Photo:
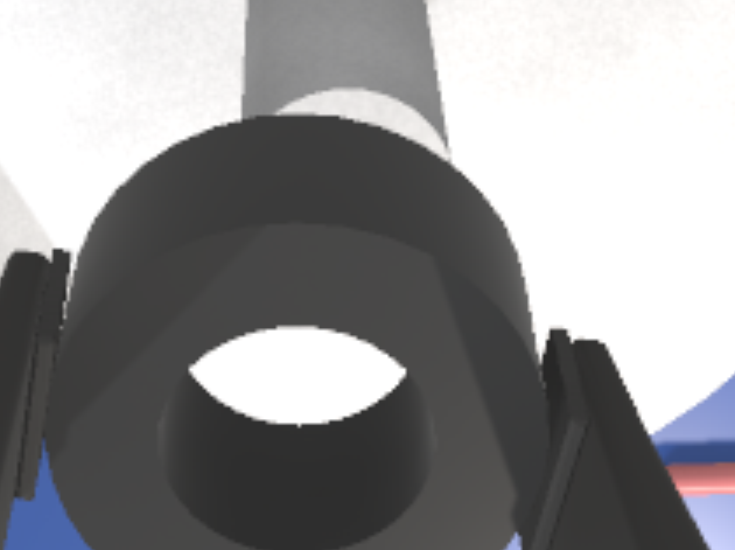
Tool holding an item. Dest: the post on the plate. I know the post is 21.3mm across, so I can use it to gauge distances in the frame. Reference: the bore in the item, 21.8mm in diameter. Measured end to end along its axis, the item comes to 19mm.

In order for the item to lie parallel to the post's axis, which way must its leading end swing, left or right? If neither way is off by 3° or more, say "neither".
neither
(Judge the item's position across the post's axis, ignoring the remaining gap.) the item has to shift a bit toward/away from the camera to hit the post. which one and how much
away, 1.5 mm
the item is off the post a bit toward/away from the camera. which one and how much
toward, 1.5 mm
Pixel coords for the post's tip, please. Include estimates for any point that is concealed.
[345, 188]
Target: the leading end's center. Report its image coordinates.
[298, 320]
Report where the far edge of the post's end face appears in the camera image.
[348, 282]
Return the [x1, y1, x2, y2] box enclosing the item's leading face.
[70, 114, 526, 503]
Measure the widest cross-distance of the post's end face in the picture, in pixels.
215
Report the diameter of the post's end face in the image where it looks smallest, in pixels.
193
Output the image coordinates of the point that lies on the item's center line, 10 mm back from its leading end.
[297, 384]
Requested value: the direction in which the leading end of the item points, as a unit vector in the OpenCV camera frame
[0.01, -0.55, 0.83]
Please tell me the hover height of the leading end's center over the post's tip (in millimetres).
27.9
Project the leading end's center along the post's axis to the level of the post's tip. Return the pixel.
[297, 177]
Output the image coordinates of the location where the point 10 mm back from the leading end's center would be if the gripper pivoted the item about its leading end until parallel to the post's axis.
[299, 382]
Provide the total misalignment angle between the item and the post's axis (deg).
1.2
